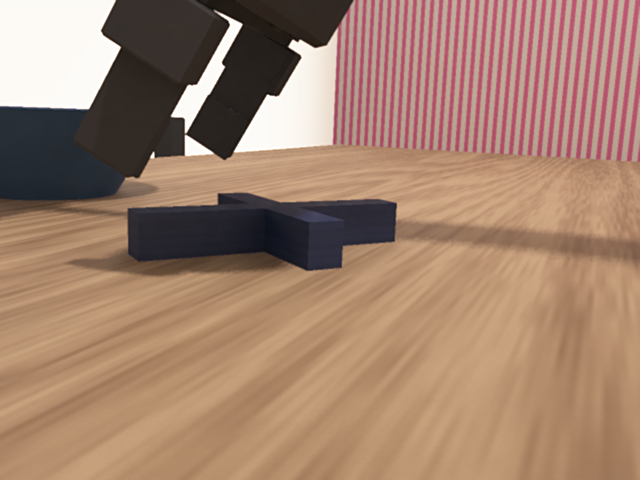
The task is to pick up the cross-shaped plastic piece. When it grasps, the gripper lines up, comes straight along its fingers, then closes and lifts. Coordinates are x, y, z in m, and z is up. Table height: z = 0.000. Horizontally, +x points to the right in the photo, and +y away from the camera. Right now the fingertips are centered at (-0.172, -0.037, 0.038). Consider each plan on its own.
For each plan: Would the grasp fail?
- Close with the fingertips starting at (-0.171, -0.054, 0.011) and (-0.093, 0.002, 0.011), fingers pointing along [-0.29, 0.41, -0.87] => Yes.
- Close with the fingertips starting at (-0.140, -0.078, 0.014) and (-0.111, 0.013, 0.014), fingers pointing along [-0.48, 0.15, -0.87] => Yes.
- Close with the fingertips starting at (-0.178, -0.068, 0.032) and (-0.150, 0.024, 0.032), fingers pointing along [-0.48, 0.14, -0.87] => Yes.
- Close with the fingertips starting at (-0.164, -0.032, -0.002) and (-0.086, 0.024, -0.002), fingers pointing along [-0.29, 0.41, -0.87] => Yes.
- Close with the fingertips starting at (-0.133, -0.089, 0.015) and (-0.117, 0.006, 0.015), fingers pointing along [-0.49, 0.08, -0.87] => Yes.
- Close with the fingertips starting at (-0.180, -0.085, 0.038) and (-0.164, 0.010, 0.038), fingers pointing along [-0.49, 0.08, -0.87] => Yes.
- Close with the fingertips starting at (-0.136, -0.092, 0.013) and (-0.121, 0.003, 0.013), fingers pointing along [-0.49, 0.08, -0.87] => Yes.
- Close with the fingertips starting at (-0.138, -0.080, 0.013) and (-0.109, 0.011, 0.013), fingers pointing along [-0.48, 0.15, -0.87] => Yes.
